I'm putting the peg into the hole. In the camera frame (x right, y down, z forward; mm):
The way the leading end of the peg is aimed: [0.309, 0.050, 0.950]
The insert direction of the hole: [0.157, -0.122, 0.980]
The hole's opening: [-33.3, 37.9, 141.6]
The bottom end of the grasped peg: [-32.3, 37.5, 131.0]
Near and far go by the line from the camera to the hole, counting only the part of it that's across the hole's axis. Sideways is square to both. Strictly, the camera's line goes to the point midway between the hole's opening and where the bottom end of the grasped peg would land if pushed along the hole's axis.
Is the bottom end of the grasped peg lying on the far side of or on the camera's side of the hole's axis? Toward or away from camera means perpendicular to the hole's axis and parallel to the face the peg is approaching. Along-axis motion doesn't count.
Camera's side
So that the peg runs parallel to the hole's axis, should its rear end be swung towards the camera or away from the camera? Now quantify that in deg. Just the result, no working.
0.5 deg away
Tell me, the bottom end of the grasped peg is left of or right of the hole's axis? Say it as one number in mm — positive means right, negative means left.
+0.7
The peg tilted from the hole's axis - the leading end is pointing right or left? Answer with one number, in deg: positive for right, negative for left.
+13.3
